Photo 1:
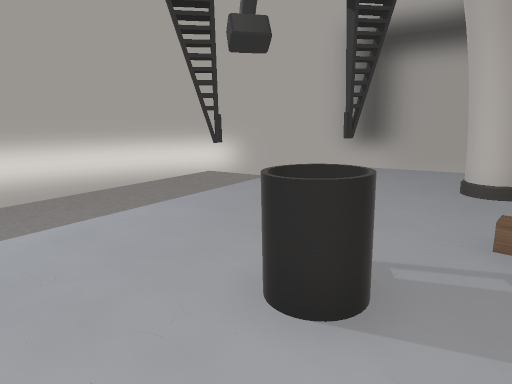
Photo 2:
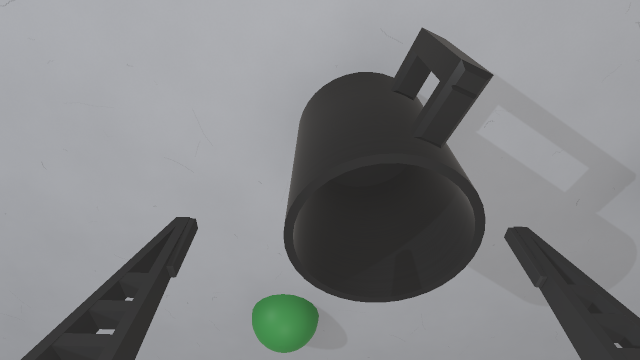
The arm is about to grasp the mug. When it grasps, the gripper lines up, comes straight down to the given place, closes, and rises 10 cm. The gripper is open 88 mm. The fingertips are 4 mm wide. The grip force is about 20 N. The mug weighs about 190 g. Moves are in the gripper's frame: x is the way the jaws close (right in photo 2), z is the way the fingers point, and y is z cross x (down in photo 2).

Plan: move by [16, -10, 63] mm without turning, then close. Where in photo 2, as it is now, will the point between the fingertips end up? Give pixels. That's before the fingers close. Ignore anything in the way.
[381, 110]

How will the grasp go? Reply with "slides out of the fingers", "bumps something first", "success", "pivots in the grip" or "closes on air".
success
